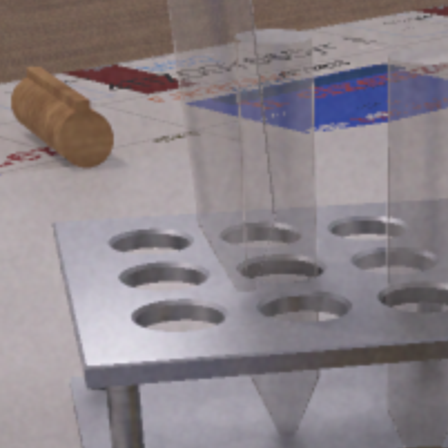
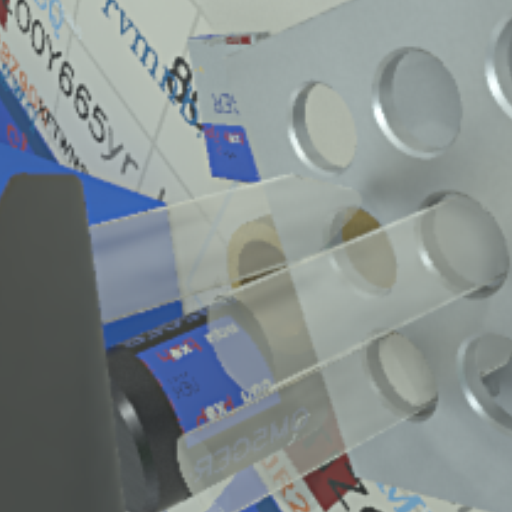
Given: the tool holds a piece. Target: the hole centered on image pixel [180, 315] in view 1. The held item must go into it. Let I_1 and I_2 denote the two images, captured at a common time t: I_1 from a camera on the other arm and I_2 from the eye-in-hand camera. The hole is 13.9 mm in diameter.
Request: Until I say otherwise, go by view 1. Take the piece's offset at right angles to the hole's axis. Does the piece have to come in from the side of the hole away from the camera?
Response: Yes
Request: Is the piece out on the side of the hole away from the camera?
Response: Yes
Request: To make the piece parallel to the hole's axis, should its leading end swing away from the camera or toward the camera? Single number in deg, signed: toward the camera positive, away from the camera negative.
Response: -1
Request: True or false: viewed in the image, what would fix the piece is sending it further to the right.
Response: False
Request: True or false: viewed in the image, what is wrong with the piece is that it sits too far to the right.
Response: True
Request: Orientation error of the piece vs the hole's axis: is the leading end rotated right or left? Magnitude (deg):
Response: right, 4 degrees
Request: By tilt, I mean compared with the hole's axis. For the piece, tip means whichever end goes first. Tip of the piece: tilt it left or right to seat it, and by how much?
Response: Left by 4°
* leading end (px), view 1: [245, 289]
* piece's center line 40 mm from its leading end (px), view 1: [212, 23]
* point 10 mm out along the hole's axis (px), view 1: [175, 251]
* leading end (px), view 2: [354, 199]
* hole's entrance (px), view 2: [319, 129]
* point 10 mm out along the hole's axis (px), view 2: [269, 146]
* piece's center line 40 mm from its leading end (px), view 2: [121, 267]
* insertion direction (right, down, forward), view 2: [0.86, -0.28, 0.43]
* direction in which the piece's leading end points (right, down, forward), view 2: [0.87, -0.21, 0.45]
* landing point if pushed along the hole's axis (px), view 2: [363, 195]
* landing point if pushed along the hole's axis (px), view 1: [246, 300]
